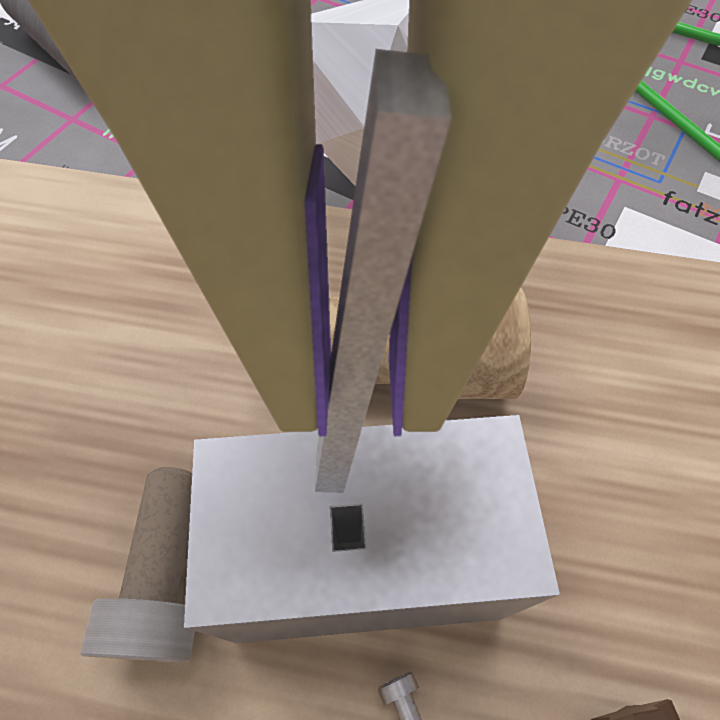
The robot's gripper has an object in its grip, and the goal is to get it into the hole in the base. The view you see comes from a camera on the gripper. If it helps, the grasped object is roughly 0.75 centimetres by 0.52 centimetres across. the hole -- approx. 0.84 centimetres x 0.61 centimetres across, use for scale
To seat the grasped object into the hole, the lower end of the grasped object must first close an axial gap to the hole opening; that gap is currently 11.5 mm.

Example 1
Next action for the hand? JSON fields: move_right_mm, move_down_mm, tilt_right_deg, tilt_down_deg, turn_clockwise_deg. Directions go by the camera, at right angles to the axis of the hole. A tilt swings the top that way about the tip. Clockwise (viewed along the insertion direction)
{"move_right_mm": 3.2, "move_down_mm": 7.3, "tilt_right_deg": -7, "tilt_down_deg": 3, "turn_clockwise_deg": -5}
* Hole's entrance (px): (347, 527)
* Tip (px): (329, 472)
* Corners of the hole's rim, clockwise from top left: (331, 507), (361, 504), (365, 547), (333, 550)
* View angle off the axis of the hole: 13°
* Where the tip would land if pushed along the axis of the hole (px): (332, 490)
